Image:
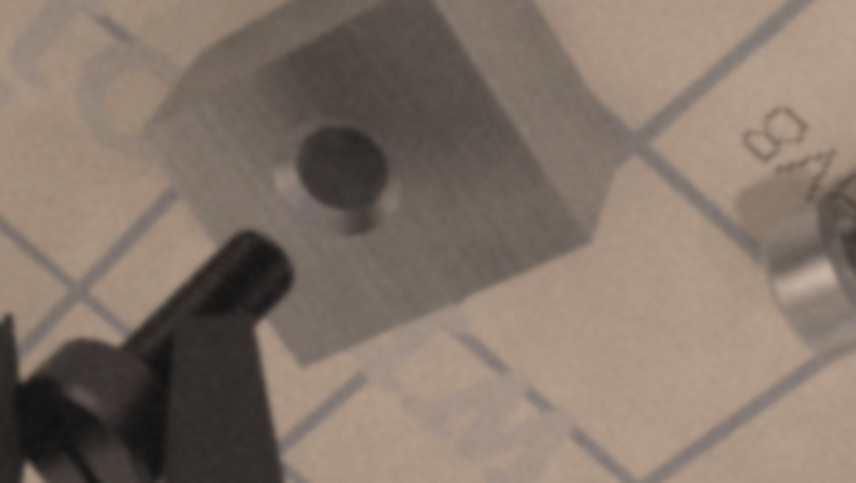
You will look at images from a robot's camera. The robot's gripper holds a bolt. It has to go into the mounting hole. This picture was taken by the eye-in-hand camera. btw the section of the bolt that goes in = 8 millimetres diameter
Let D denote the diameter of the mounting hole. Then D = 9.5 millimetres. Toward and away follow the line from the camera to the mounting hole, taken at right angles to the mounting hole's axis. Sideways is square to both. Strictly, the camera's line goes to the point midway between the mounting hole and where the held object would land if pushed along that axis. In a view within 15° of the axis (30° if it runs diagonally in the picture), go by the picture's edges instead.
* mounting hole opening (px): [337, 177]
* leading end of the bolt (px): [262, 262]
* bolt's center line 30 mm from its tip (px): [77, 447]
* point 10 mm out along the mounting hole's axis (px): [309, 225]
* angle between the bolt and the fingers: 33.0 deg
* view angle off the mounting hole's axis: 31.4 deg
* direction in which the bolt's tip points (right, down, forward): [0.59, -0.56, 0.58]
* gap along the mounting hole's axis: 11.3 mm
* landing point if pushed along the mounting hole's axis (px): [294, 207]

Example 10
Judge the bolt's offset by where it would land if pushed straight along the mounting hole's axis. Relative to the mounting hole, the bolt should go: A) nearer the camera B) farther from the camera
A

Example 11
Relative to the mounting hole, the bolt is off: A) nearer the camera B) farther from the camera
B

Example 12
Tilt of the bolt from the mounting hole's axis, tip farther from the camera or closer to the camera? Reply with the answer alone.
closer

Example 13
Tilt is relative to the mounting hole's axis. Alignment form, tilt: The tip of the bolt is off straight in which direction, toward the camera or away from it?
The tip is off straight by 13.9° toward the camera.

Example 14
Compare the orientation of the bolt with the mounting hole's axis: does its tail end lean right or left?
left

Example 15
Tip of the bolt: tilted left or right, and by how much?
Right by 11.1°
